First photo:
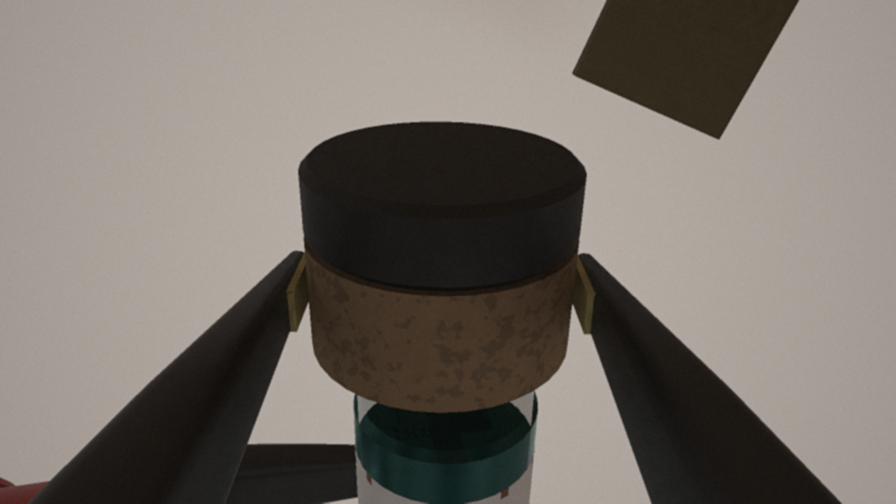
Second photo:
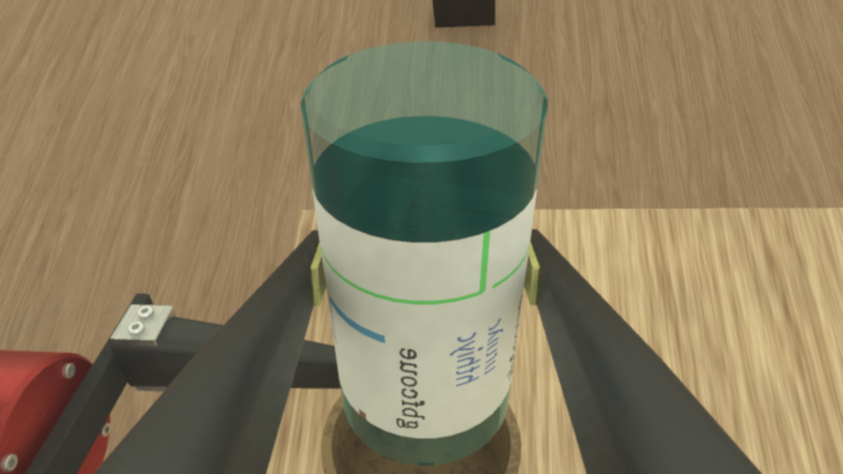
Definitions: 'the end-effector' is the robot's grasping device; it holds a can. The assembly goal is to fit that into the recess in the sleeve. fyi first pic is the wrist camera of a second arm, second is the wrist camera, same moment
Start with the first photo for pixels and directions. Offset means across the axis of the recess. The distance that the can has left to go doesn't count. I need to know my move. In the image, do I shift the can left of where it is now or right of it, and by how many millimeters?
Left of it, 2 mm
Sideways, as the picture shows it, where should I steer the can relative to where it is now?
Further left
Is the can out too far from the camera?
Yes
